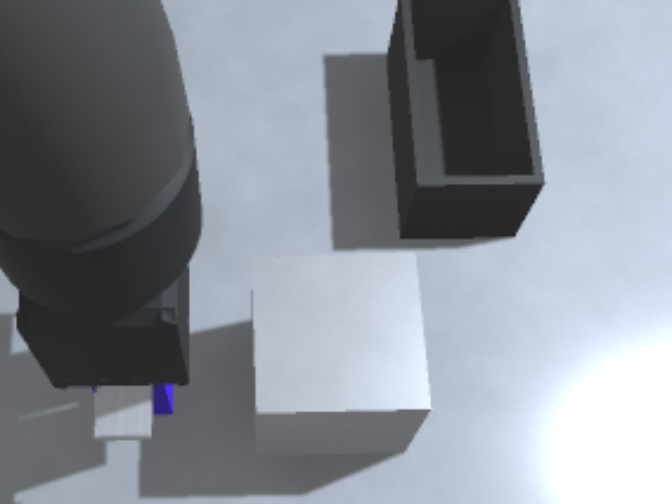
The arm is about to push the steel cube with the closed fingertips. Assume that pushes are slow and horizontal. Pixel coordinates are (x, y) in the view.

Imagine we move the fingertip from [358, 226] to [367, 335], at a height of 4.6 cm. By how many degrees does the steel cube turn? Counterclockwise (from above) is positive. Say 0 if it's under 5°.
-16

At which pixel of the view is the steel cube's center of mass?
[331, 359]

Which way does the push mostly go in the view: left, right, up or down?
down
